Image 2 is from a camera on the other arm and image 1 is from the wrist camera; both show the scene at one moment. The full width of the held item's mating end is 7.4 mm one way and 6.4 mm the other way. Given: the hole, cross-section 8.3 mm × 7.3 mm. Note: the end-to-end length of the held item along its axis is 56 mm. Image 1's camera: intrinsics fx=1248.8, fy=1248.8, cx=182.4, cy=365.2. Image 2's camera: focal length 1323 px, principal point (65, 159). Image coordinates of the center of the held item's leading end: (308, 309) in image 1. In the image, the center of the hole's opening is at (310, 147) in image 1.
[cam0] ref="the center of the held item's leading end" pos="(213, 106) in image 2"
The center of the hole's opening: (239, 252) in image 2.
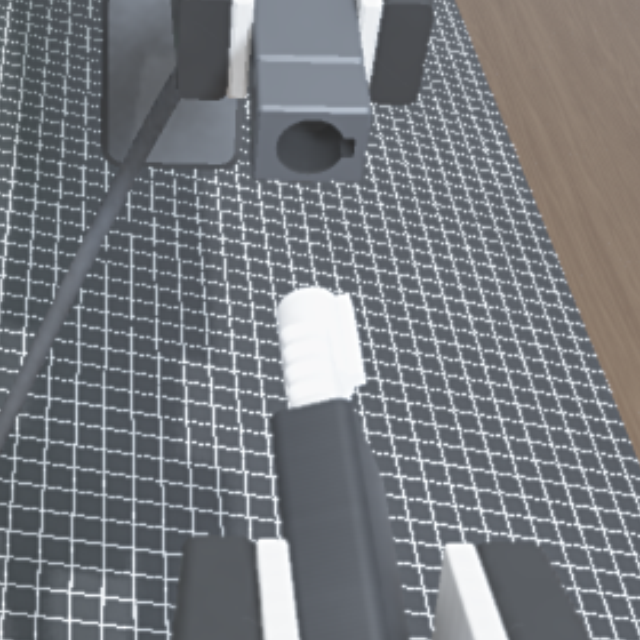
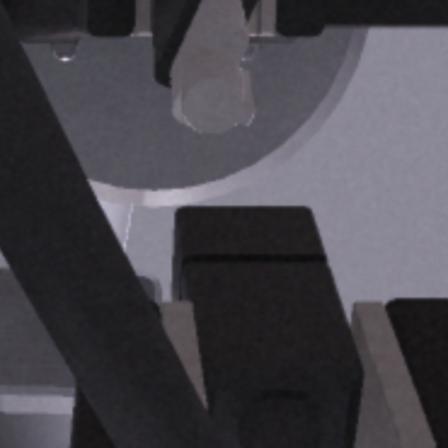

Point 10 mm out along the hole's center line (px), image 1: (315, 210)
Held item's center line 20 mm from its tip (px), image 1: (331, 474)
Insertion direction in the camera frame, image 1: [0.01, -0.75, 0.67]
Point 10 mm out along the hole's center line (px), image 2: (227, 195)
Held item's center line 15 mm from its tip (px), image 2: (206, 45)
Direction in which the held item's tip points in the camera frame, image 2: [-0.05, 0.48, -0.88]
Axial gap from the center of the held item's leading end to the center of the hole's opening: 18.9 mm
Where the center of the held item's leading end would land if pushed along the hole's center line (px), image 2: (235, 202)
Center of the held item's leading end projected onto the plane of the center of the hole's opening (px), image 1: (299, 184)
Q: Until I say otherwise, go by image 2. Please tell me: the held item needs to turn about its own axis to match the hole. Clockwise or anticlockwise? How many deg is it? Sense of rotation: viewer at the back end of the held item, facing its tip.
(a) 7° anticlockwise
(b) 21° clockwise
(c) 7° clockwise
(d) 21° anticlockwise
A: b
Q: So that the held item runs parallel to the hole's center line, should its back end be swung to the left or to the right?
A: Left
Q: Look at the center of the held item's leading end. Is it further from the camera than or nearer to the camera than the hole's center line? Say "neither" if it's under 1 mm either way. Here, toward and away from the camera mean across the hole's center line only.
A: Nearer
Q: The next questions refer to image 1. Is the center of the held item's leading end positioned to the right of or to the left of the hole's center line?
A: Left
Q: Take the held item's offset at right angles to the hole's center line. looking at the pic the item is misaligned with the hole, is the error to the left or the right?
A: to the left
